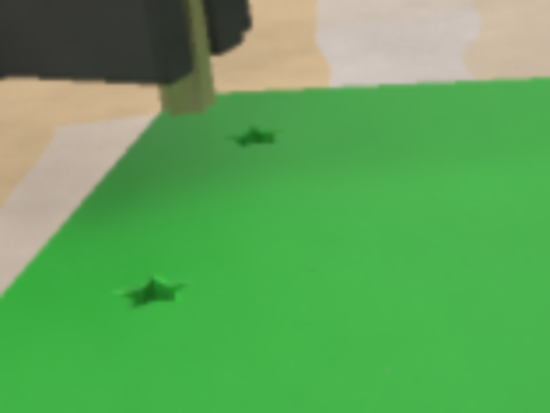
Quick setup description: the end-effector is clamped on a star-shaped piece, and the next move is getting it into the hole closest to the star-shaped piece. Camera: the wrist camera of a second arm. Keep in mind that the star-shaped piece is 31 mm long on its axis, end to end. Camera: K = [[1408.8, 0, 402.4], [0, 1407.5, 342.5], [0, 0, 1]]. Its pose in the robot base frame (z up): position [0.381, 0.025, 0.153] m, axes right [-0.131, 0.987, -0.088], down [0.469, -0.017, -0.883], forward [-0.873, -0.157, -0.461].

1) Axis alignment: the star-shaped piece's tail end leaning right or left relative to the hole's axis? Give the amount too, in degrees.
Right, 1°
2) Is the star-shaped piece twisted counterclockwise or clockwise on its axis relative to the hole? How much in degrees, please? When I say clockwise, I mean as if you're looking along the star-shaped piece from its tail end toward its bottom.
Unclear from this view: somewhere between 15° clockwise and 15° counterclockwise. I'd look again from closer, or from another side.
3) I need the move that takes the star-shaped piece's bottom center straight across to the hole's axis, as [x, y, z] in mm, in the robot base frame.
[-18.7, 4.0, 0.0]
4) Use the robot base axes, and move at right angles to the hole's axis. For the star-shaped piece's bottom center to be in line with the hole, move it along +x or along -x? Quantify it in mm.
-x, 18.7 mm
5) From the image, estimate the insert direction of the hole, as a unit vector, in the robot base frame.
[0.00, 0.00, -1.00]
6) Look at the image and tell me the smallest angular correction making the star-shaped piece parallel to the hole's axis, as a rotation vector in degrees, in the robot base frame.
[0, 3, 0]
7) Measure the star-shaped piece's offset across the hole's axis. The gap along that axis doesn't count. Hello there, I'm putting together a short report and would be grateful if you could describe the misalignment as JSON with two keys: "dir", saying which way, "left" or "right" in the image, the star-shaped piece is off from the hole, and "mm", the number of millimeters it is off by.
{"dir": "left", "mm": 9.3}
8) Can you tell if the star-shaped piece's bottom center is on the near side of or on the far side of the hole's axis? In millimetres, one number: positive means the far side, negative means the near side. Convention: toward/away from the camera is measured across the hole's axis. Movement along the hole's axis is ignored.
-16.8
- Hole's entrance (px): (254, 136)
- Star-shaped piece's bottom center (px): (188, 108)
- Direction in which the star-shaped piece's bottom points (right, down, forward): [0.08, 0.90, 0.42]
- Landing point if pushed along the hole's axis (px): (200, 180)
